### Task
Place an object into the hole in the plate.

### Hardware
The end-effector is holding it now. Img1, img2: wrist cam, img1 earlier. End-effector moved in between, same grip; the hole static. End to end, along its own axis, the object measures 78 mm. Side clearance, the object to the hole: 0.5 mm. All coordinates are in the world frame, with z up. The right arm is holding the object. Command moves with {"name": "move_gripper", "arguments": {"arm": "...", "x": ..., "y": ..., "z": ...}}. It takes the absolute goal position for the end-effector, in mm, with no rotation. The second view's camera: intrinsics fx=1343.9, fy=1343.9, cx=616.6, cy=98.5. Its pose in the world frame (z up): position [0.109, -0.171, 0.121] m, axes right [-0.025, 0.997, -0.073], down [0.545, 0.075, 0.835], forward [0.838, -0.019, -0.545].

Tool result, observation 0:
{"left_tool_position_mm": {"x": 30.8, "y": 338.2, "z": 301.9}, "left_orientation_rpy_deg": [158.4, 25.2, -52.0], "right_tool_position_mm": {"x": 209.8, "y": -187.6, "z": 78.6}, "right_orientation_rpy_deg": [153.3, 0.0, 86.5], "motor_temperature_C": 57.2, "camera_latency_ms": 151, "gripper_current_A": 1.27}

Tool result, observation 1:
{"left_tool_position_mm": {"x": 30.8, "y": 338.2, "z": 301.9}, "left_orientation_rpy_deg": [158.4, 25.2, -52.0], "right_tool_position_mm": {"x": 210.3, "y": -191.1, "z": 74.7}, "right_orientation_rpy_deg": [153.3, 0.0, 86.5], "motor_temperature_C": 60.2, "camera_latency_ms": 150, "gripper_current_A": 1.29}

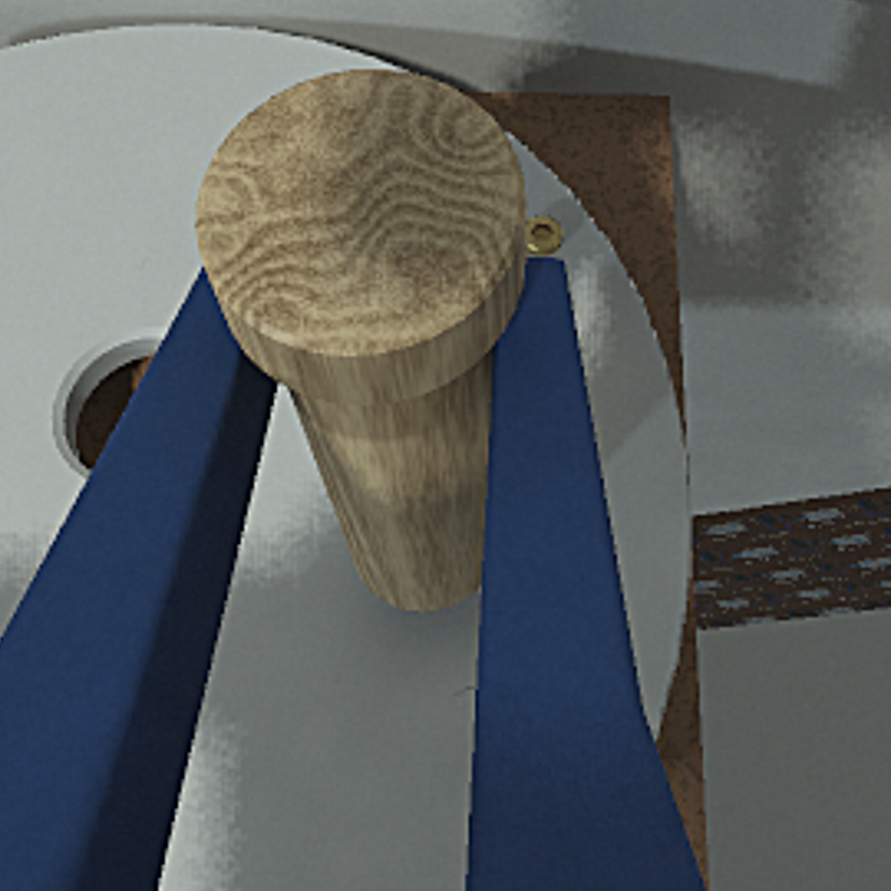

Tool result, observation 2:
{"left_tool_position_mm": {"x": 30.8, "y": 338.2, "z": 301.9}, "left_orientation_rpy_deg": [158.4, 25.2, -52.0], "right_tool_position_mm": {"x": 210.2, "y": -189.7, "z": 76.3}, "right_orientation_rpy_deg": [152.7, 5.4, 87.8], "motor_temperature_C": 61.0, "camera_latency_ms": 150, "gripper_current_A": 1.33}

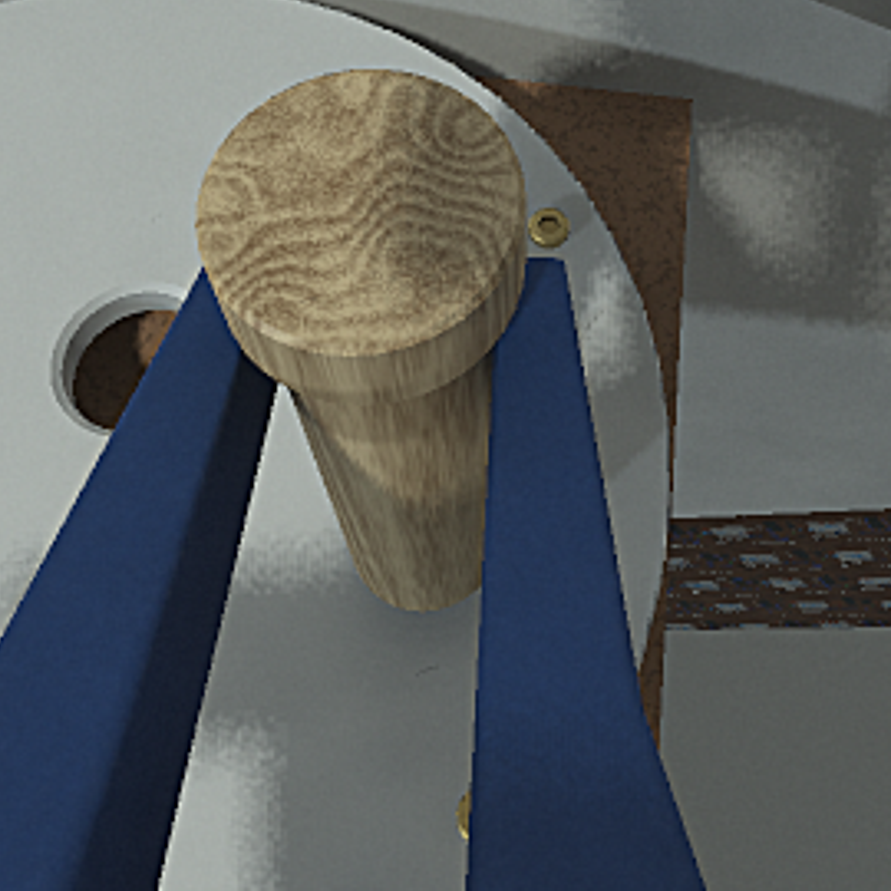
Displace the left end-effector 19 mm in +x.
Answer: {"name": "move_gripper", "arguments": {"arm": "left", "x": 49.8, "y": 338.2, "z": 301.9}}
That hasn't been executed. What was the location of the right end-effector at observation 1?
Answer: {"x": 210.3, "y": -191.1, "z": 74.7}
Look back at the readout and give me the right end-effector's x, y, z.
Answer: {"x": 210.2, "y": -189.7, "z": 76.3}
